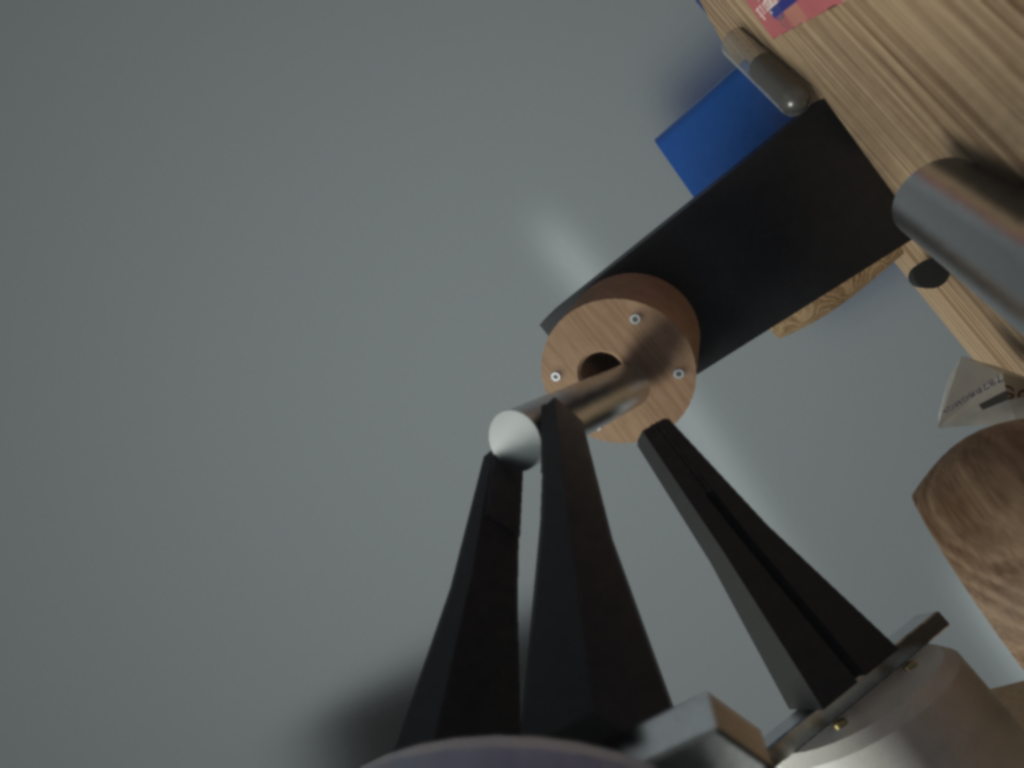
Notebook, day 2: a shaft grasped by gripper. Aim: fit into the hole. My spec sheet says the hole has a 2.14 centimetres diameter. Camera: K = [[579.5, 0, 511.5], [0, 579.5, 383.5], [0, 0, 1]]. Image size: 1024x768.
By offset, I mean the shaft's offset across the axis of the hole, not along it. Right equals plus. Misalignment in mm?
13.8 mm
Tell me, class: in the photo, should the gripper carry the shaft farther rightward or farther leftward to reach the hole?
It should carry it farther leftward.
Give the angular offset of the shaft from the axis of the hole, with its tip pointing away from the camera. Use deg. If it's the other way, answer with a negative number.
3
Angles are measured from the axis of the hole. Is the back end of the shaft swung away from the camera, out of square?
No
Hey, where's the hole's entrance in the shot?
(601, 373)
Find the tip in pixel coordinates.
(628, 385)
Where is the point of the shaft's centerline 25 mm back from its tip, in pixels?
(605, 396)
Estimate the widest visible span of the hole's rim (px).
44
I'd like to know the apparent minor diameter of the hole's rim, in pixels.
40
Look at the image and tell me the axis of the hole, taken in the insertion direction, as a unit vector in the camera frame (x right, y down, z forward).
[0.31, -0.37, 0.87]
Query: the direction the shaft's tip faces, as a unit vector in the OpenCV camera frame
[0.56, -0.19, 0.81]
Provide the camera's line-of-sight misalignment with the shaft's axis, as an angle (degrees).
26
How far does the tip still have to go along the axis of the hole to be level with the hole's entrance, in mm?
7.4 mm
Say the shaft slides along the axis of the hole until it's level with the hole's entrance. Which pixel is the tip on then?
(630, 380)
